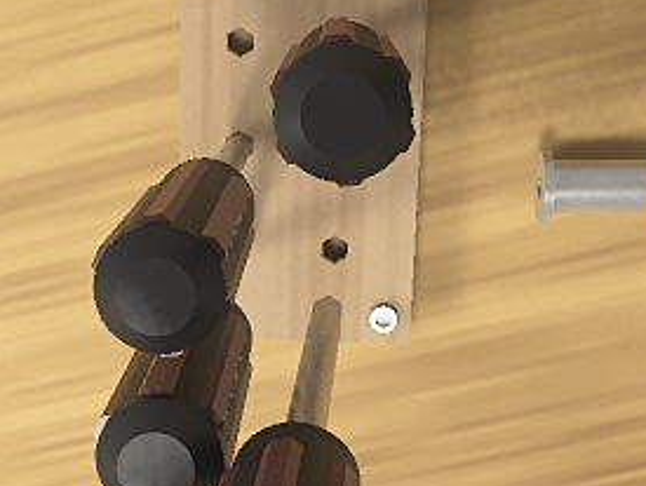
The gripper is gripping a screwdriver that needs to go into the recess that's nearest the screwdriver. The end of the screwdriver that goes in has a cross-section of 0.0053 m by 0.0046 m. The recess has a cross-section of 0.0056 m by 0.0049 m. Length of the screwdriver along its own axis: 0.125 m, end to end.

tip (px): (327, 309)
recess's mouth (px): (335, 249)
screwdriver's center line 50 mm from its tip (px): (308, 415)
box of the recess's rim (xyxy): [322, 236, 347, 262]

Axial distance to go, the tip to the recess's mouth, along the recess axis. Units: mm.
Unclear when looking along the axis: roughly 24 to 51 mm. A side view would settle it.
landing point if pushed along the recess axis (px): (330, 250)

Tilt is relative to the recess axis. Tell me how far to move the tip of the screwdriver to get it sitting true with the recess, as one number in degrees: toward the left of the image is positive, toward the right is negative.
2°

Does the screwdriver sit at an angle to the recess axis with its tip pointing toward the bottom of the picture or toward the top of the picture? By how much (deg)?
up, 1°

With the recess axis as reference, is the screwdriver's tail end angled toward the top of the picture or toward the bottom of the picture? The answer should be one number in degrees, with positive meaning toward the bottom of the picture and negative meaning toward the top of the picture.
1
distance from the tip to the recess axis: 1.0 mm
